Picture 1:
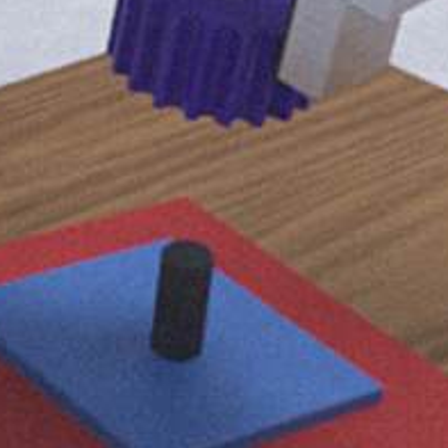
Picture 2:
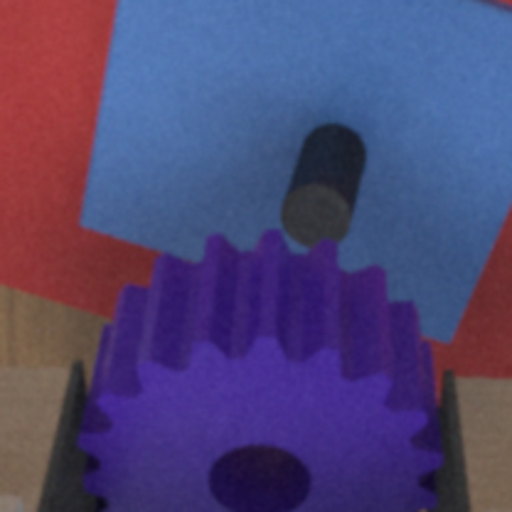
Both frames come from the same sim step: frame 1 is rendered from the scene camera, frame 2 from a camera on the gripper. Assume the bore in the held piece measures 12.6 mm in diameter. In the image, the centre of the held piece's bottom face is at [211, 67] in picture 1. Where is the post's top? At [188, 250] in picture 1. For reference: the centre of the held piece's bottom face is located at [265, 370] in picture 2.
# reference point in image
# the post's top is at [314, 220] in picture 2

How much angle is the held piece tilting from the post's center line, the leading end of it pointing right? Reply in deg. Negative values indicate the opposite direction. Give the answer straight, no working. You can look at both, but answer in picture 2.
-8.4
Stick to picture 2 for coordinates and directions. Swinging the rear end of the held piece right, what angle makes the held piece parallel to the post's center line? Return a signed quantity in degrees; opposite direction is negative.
-8.4
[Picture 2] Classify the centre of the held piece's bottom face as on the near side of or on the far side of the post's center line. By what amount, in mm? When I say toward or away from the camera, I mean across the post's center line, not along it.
1 mm to the near side
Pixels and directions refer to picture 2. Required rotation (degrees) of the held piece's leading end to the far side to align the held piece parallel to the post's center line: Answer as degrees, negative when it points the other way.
+1.1
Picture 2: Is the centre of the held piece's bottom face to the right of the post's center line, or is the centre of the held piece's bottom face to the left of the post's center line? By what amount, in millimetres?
1 mm left
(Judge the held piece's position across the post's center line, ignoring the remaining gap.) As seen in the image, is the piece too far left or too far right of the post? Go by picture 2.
Too far left
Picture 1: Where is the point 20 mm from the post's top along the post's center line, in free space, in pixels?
[199, 165]
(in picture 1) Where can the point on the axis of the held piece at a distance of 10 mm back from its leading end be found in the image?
[221, 26]
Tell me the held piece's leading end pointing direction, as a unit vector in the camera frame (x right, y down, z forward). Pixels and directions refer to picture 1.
[-0.18, 0.83, 0.53]
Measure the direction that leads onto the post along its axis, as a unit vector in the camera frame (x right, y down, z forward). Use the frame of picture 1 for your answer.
[-0.10, 0.90, 0.42]
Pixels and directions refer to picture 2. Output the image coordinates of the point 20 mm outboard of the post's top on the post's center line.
[295, 287]
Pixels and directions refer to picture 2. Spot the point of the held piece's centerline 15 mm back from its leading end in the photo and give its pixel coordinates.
[261, 447]
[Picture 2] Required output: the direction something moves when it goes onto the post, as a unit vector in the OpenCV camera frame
[0.15, -0.64, 0.75]
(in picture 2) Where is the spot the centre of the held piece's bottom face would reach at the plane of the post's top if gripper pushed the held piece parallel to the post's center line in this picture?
[311, 216]
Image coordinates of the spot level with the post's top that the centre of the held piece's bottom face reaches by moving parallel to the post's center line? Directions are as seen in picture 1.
[188, 248]
